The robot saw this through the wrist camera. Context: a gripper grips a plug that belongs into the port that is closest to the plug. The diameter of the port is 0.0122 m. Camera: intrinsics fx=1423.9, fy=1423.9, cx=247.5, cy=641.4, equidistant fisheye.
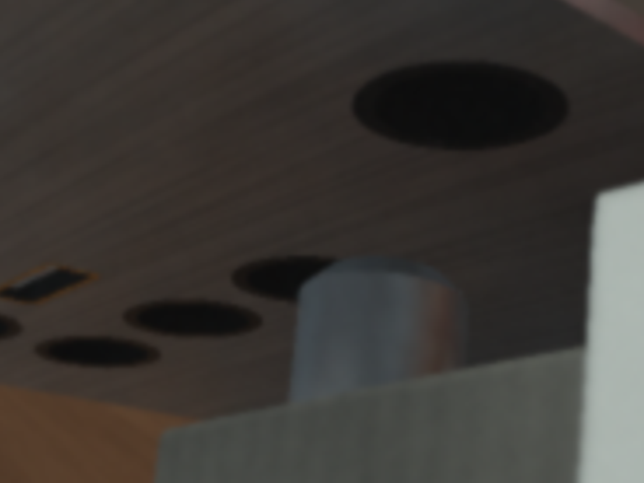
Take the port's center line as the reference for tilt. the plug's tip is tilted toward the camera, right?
no

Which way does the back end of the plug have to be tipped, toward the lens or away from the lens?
Away from the lens

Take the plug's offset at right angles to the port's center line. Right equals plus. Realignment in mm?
5.2 mm

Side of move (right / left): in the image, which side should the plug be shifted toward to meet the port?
Right

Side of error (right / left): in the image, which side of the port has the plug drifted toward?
Left

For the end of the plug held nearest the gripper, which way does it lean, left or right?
left

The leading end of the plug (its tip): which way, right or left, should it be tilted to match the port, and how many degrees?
Left, 4°

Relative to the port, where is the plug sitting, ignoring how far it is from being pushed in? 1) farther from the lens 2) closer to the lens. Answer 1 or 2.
1

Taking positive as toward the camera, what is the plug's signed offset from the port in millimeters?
-3.6 mm

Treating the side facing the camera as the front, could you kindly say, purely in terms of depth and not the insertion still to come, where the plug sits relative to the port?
Behind it
